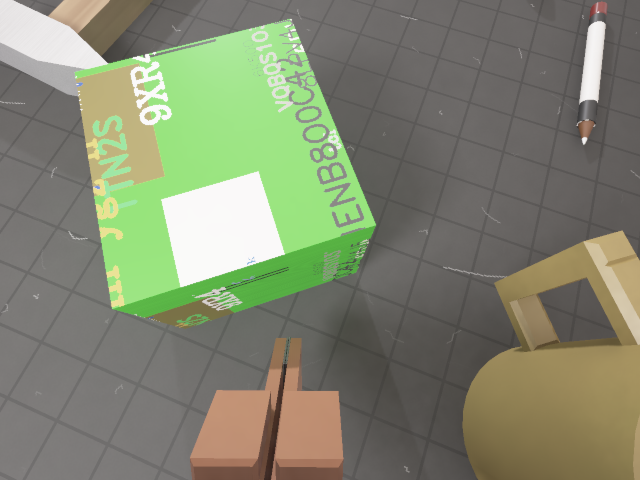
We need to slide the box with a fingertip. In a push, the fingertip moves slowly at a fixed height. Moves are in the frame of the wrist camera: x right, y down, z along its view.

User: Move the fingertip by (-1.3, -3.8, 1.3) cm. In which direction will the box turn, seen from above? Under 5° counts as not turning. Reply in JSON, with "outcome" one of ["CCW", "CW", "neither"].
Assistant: {"outcome": "neither"}

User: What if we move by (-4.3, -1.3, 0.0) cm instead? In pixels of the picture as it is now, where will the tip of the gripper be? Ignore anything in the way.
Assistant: (170, 326)

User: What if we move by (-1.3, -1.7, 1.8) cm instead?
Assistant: (262, 305)
